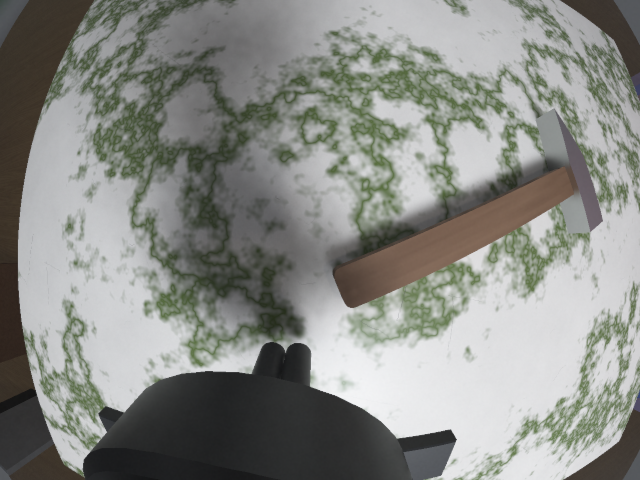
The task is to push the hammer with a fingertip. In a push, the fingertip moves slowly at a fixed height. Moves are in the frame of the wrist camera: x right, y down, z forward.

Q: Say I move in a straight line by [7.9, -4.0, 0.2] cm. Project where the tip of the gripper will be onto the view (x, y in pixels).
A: [432, 276]

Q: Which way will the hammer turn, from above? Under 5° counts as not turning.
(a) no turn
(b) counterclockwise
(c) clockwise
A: a

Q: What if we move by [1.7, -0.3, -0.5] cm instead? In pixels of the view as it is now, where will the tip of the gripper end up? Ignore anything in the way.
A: [318, 351]
